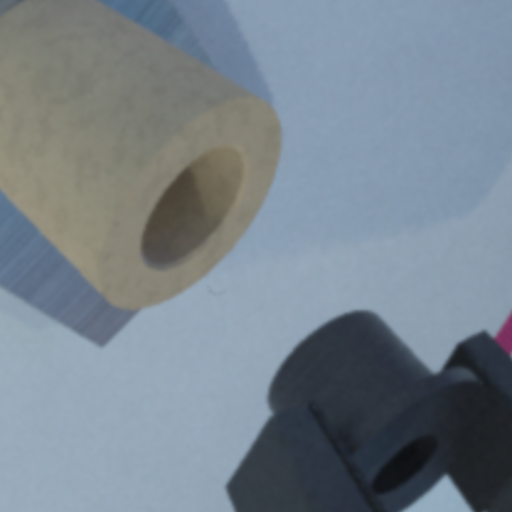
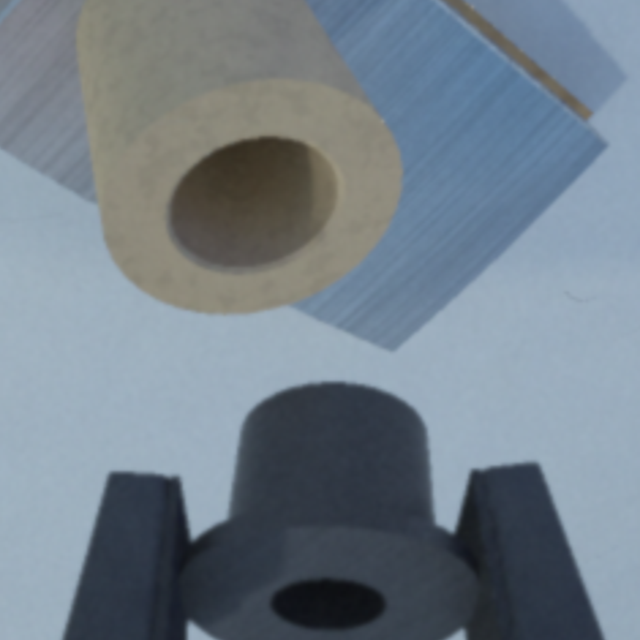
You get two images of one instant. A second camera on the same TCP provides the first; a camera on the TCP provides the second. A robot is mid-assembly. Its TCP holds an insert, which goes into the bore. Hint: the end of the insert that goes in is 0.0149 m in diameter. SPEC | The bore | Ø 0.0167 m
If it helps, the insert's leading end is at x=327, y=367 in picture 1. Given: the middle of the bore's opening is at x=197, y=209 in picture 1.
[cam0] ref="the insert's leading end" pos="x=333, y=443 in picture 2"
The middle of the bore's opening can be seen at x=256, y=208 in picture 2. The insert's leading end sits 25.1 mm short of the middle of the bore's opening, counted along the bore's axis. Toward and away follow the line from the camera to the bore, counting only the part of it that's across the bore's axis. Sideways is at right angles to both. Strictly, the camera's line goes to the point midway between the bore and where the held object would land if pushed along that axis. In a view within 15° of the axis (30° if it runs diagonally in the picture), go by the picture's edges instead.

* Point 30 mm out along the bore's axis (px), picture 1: x=380, y=355
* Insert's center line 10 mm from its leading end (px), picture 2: x=330, y=538
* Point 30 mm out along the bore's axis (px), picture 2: x=358, y=450
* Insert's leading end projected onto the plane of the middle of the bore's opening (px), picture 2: x=256, y=249
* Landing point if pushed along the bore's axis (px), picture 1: x=185, y=245

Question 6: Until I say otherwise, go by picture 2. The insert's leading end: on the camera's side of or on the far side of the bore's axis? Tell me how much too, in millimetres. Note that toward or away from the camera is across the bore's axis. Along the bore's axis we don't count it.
5.3 mm to the far side

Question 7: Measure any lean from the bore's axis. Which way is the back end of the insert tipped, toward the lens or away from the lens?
Toward the lens

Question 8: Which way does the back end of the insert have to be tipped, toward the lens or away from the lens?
Away from the lens

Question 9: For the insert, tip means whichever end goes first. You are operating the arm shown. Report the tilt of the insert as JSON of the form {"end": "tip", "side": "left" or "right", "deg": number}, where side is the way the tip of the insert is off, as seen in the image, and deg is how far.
{"end": "tip", "side": "right", "deg": 17}

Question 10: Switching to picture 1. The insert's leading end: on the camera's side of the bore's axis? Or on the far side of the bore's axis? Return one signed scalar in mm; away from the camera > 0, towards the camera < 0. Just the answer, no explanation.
+3.5

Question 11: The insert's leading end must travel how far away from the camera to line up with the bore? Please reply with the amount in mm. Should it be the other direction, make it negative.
-3.5
